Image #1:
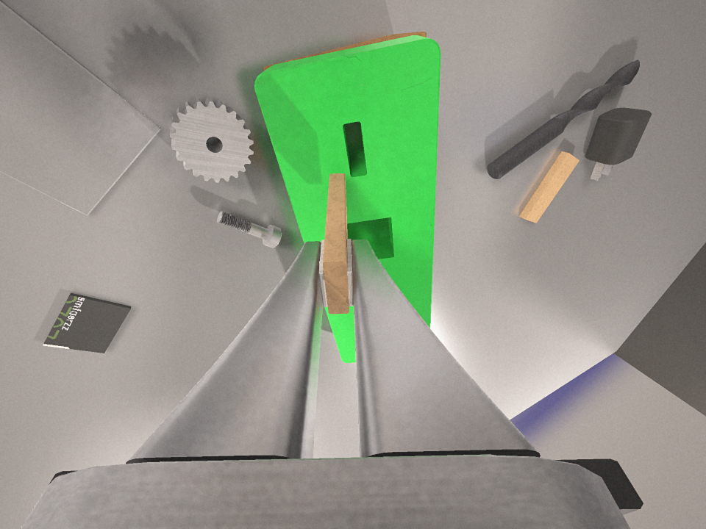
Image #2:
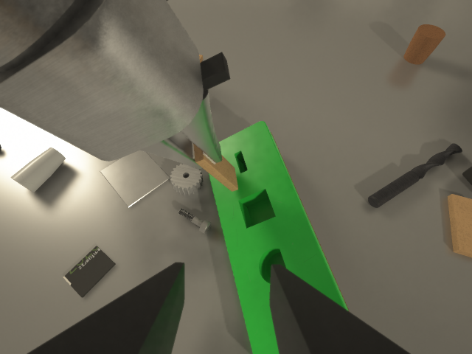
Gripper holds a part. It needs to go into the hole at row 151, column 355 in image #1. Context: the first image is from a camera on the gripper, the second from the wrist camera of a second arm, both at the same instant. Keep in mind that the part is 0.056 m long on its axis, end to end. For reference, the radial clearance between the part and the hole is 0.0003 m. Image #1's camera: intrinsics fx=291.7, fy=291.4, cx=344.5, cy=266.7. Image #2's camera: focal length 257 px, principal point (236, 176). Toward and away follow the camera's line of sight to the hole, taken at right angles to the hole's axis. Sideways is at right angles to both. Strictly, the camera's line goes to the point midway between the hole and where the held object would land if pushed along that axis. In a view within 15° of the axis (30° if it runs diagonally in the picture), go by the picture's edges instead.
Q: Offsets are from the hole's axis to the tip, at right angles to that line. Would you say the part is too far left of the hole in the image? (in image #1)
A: Yes
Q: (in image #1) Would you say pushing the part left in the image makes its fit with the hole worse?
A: Yes
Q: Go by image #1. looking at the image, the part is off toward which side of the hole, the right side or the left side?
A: the left side
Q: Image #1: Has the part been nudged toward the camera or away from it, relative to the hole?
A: Away from it
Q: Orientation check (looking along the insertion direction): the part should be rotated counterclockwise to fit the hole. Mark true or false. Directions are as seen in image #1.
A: True
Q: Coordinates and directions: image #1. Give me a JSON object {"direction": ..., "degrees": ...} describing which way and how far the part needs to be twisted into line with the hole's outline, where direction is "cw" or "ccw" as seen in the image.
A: {"direction": "ccw", "degrees": 7.2}
